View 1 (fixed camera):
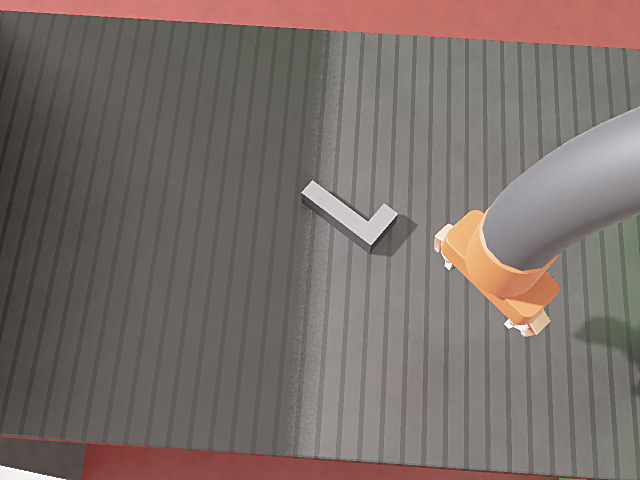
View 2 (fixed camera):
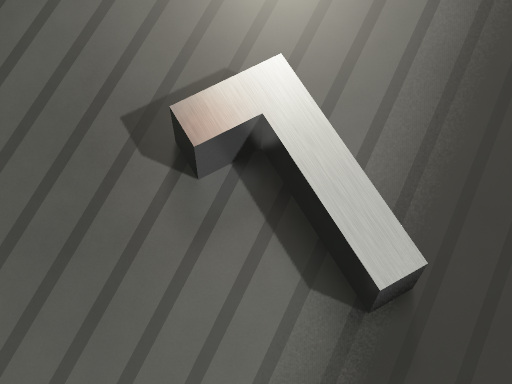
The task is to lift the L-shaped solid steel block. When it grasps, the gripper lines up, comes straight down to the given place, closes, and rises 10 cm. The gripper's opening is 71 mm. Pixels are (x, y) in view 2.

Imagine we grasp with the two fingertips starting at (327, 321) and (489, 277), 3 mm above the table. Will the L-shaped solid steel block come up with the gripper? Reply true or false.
false
